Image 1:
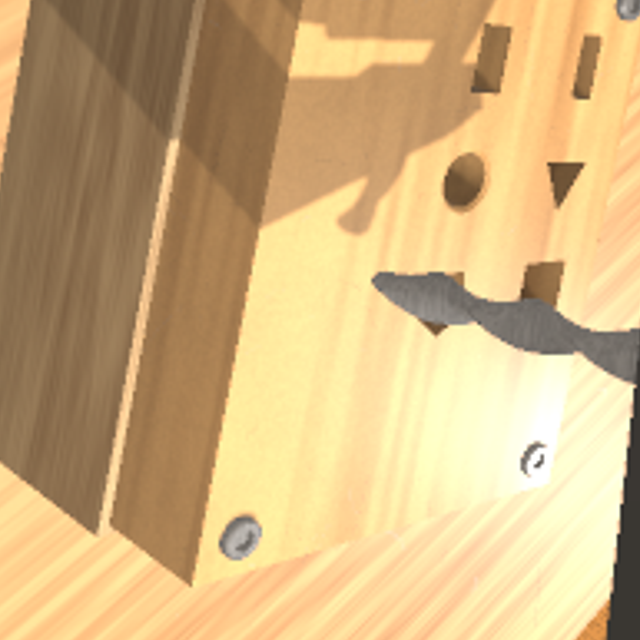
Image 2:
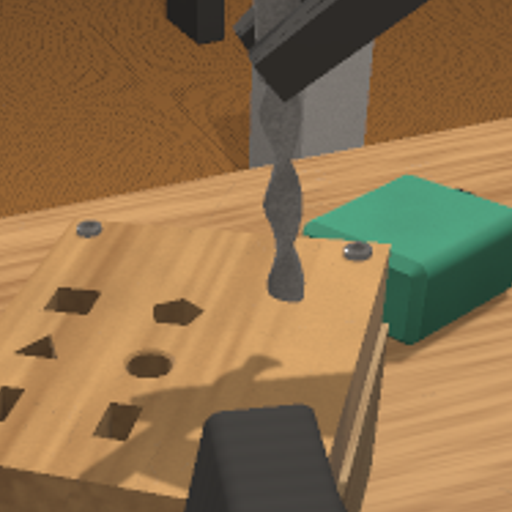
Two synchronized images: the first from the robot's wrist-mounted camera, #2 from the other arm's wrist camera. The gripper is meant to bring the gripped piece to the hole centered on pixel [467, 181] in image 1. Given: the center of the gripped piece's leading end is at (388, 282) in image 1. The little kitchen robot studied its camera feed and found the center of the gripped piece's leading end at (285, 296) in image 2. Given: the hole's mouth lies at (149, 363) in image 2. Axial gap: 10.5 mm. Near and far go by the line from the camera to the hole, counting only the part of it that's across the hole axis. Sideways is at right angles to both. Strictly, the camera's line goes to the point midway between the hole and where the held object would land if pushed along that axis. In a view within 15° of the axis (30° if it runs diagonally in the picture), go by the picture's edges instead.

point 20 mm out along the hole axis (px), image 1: (571, 221)
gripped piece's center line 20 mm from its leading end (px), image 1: (511, 318)
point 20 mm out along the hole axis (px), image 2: (146, 262)
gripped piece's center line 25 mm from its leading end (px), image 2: (281, 163)
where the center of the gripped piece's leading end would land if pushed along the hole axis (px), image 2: (282, 348)
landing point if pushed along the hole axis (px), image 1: (335, 257)
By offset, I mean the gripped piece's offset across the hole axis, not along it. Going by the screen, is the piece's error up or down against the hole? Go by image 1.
The error is down on the screen.
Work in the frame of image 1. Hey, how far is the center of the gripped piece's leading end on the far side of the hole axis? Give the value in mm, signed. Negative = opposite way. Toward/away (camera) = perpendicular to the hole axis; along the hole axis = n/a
-17
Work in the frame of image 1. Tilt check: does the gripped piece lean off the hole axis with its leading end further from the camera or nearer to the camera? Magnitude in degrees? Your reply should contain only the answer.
nearer, 1 degree
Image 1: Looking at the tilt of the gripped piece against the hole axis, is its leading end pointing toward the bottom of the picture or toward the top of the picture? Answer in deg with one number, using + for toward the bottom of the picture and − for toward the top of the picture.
6
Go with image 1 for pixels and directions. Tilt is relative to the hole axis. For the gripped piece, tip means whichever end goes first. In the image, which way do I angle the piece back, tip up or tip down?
Tip up
